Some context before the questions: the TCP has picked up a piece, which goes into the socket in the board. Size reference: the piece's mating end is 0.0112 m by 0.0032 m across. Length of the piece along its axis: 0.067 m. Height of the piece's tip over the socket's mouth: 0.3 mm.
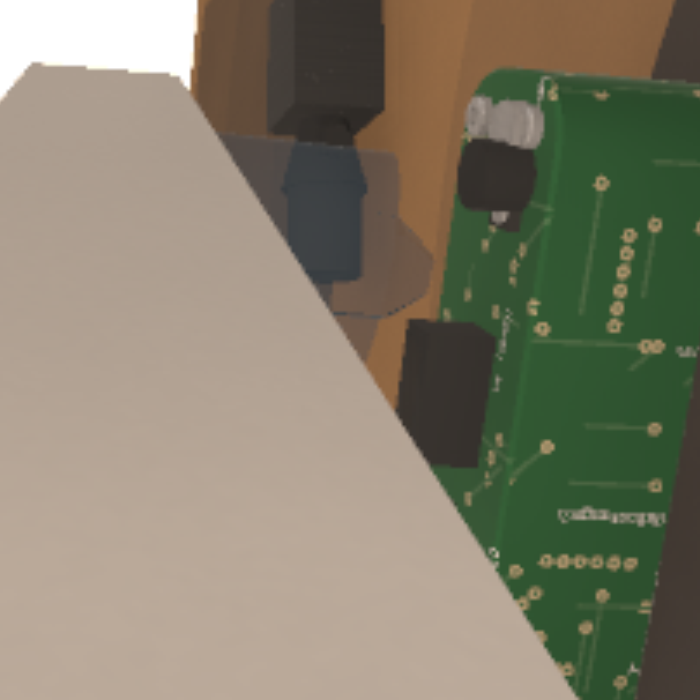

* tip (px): (428,275)
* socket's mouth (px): (409,390)
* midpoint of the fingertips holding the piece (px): (93,209)
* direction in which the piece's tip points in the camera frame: [0.99, 0.10, 0.11]
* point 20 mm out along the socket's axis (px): (224,382)
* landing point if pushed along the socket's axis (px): (430,275)

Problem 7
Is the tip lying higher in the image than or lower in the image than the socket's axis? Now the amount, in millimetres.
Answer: higher, 12.1 mm

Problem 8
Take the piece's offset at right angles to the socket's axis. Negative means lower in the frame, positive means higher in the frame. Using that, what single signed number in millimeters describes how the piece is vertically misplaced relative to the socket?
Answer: +12.1 mm

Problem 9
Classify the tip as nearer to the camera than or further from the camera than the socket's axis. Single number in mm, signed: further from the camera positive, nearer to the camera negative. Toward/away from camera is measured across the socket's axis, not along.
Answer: -4.8

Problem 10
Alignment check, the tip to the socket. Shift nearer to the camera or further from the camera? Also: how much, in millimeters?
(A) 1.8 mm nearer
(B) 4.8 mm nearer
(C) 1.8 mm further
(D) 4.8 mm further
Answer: D
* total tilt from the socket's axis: 2°
